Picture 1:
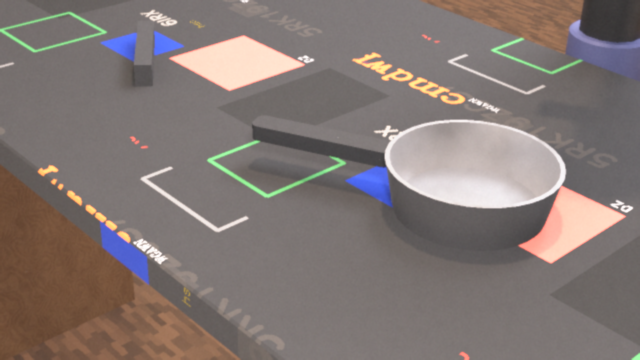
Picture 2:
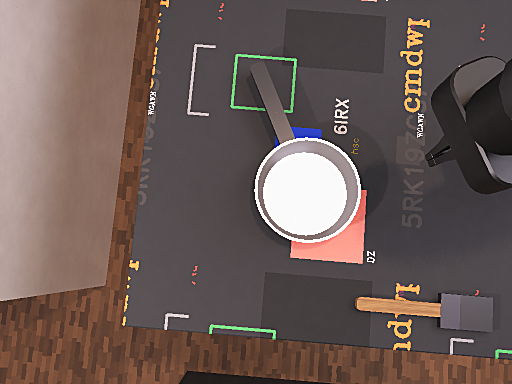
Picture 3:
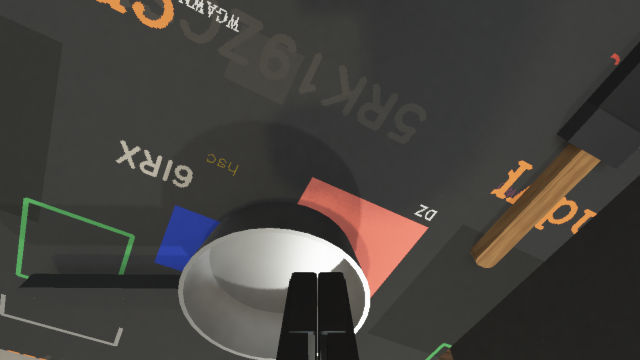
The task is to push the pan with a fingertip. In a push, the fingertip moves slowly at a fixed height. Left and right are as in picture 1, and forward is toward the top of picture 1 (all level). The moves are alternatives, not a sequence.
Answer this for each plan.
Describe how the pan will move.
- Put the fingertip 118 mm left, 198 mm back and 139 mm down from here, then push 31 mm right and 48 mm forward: It slides, and turns counterclockwise by about 5° (seen from above).
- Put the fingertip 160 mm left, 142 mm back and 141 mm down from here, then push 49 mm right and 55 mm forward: It slides, and turns clockwise by about 30° (seen from above).
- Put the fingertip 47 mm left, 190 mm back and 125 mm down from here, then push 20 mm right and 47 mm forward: It slides, and turns counterclockwise by about 25° (seen from above).
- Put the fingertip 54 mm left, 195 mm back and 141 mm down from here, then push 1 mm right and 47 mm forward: It slides, and turns counterclockwise by about 15° (seen from above).
